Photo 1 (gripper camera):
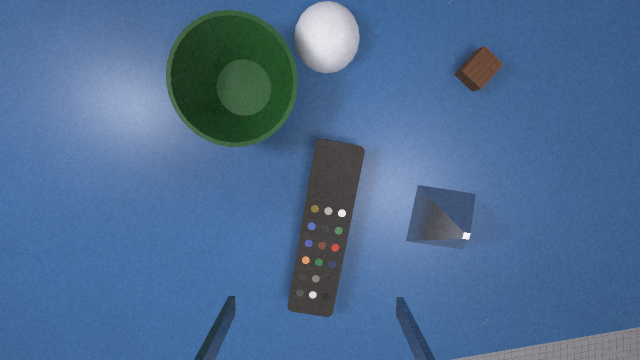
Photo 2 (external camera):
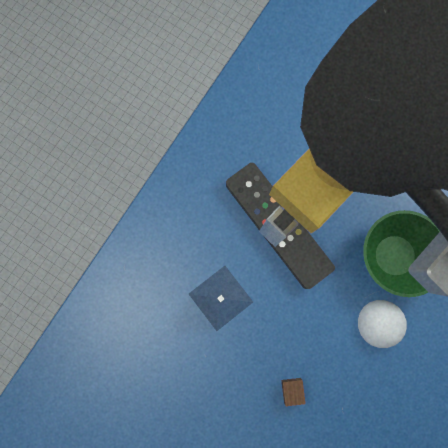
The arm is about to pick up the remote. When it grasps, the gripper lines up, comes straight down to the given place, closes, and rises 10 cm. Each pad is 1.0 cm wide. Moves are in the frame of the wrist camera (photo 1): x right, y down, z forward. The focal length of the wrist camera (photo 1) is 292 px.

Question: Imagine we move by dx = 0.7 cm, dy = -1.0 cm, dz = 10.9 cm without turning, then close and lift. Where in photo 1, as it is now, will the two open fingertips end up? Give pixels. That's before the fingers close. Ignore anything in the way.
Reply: [279, 239] and [371, 240]

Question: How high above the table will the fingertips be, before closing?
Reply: 2.1 cm

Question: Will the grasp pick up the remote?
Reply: No

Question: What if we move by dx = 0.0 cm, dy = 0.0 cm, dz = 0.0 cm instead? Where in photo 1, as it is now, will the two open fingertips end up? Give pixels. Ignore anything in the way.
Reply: [235, 304] and [395, 304]

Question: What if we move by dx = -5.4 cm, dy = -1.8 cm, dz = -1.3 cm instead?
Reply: [108, 276] and [285, 277]
